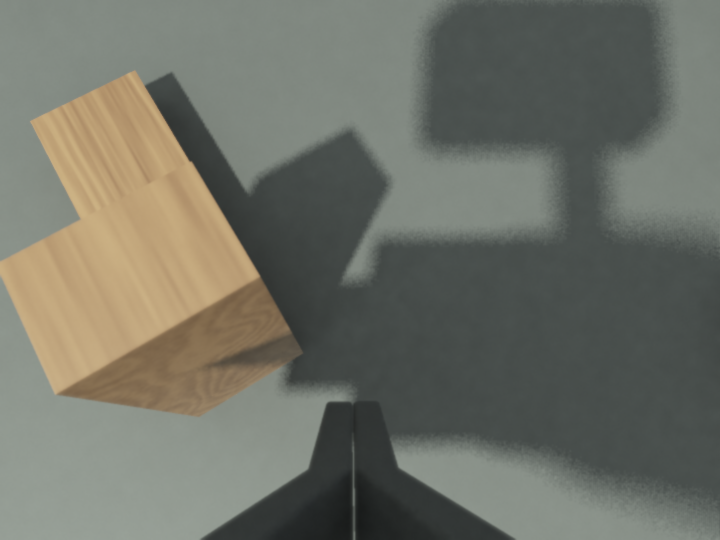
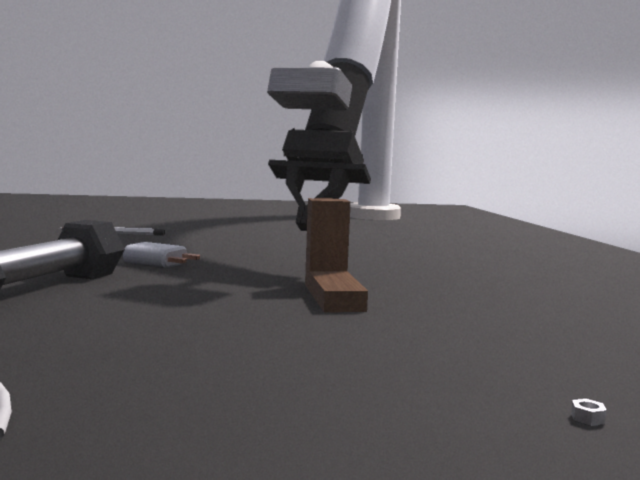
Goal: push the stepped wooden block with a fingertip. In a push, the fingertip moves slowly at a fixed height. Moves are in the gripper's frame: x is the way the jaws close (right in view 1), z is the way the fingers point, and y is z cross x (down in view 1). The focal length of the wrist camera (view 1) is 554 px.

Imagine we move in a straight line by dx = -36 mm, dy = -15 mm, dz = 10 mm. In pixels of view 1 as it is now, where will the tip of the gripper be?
(162, 340)

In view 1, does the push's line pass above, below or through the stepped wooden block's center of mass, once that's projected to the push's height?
Below it

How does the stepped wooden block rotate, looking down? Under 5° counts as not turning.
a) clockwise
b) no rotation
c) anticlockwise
a
